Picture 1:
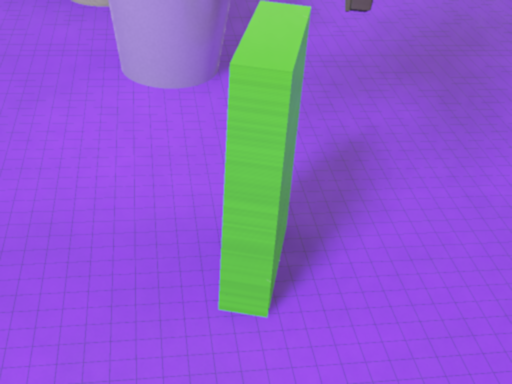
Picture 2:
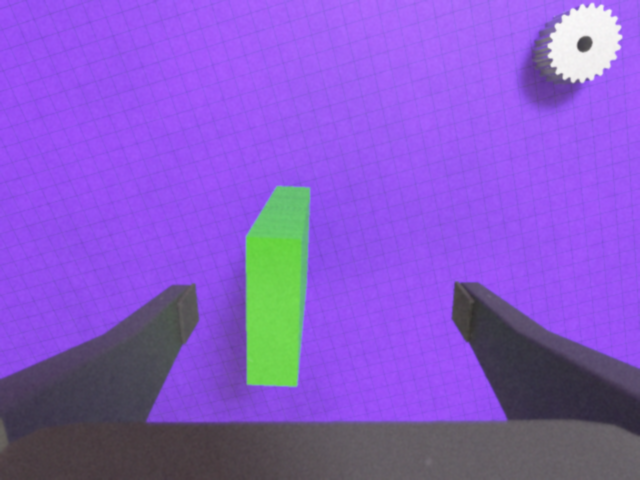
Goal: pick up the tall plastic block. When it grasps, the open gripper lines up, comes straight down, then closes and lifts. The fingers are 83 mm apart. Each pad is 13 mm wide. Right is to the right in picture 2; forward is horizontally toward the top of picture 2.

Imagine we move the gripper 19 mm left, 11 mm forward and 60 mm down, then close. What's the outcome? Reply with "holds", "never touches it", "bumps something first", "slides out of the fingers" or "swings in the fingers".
holds
